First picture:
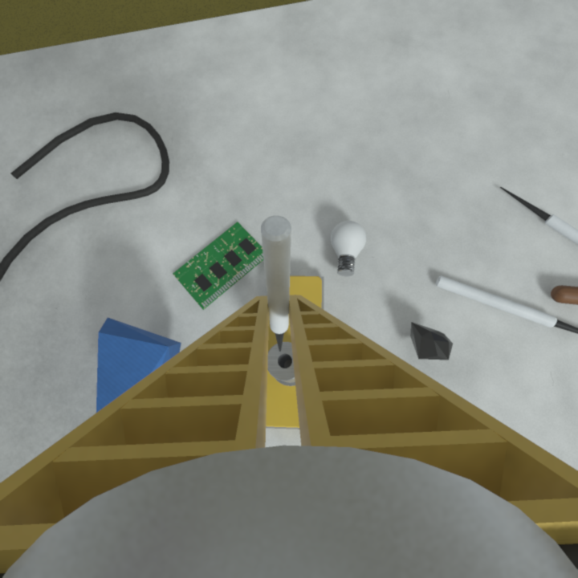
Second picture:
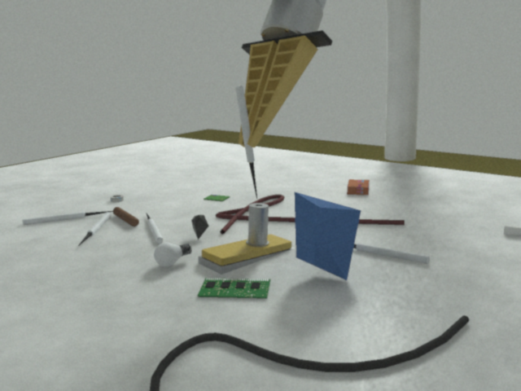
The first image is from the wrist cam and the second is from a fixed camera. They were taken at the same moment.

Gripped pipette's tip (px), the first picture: (280, 350)
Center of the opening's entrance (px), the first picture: (284, 361)
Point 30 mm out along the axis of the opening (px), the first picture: (279, 356)
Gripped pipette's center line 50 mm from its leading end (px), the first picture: (279, 317)
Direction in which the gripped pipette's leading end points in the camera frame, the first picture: [-0.01, 0.42, 0.91]
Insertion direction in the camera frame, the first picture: [0.08, 0.25, 0.96]
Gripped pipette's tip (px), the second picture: (257, 198)
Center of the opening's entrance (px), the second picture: (258, 205)
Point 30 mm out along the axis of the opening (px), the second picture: (259, 177)
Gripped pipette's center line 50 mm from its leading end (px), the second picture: (249, 152)
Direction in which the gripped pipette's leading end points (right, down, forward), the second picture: [0.15, 0.95, 0.26]
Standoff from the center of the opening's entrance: 8.5 mm
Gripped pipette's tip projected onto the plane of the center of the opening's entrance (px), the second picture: (256, 206)
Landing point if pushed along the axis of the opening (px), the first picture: (281, 352)

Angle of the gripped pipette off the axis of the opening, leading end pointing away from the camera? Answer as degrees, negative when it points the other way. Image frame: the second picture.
3

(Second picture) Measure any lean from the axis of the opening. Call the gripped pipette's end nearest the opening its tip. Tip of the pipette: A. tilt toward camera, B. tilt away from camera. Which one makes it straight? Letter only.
A

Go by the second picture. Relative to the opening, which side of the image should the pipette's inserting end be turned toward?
Left

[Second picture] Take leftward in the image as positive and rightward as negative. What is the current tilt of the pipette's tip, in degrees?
-11°

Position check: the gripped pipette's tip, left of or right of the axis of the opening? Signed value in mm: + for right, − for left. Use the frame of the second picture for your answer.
-2.2

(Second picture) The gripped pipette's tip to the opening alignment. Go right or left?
Right

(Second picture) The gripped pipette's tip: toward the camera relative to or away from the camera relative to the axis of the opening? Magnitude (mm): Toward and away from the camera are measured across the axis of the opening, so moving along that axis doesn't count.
Toward, 4.6 mm

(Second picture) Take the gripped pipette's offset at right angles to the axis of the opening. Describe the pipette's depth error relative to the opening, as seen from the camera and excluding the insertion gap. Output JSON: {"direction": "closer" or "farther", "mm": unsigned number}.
{"direction": "closer", "mm": 4.6}

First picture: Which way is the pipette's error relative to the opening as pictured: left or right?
Left

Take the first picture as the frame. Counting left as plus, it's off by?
1.9 mm

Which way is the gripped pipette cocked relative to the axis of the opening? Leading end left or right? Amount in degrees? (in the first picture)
Left, 5°

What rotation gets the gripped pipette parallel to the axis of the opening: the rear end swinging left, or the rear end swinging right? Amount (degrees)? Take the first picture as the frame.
Left, 5°
